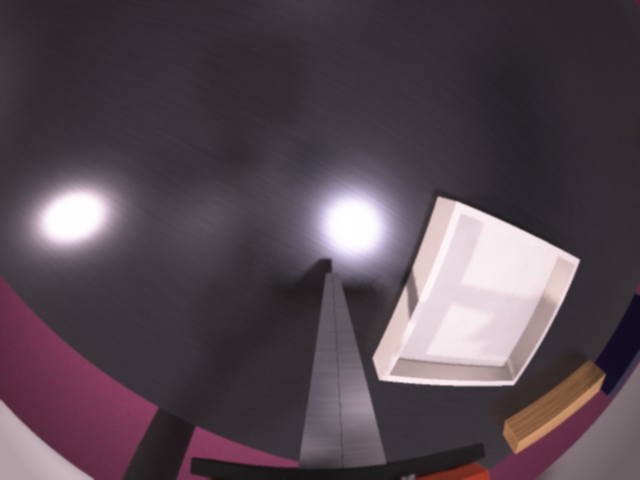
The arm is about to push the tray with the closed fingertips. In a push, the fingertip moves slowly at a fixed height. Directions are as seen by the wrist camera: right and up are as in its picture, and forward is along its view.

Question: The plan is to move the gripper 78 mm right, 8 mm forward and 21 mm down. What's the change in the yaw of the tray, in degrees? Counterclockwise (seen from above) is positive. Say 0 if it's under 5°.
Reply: 0

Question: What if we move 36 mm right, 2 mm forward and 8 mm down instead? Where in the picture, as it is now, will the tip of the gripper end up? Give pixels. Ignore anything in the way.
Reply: (405, 288)

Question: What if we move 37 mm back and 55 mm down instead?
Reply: (334, 424)
